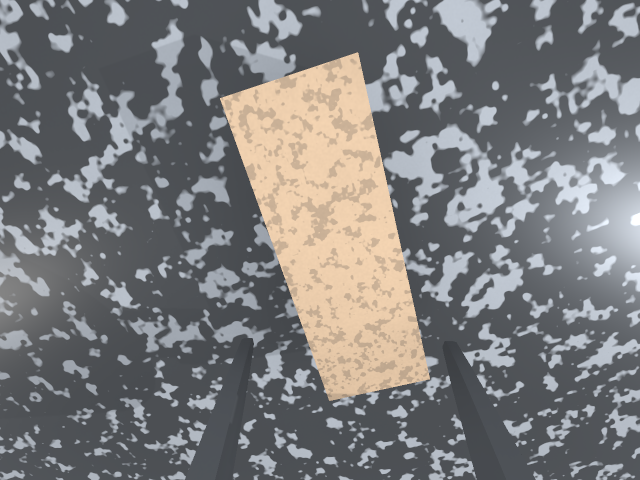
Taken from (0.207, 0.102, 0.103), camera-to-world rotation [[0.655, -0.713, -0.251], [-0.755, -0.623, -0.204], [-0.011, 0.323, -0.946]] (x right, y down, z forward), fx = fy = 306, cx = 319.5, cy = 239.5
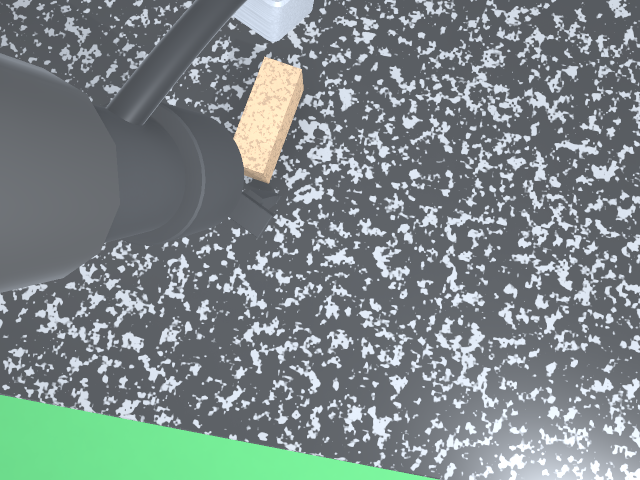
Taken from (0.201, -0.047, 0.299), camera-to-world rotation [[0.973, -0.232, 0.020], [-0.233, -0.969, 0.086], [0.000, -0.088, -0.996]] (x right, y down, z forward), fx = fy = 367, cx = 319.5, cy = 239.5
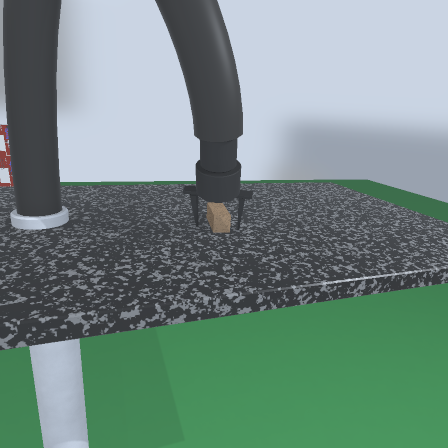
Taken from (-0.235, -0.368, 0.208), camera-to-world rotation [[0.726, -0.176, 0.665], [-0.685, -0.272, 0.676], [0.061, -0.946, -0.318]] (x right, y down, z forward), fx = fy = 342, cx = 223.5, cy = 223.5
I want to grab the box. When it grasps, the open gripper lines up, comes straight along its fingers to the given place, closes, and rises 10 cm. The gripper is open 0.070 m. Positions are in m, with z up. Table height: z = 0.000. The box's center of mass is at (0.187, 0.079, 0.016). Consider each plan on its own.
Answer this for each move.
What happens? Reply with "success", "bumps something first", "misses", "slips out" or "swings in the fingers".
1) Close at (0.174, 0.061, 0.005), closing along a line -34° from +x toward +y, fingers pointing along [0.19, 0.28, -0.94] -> success
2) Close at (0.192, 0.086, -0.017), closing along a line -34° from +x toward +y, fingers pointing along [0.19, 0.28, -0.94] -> bumps something first
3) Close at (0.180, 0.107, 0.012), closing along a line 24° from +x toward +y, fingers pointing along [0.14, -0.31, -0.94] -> slips out
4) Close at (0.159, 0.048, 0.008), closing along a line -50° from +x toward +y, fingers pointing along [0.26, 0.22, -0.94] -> slips out
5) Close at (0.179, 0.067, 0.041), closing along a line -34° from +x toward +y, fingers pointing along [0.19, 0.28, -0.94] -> misses
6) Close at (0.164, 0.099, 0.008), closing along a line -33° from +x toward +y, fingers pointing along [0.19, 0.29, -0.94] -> bumps something first
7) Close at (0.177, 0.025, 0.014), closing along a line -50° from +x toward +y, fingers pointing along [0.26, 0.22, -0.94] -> bumps something first
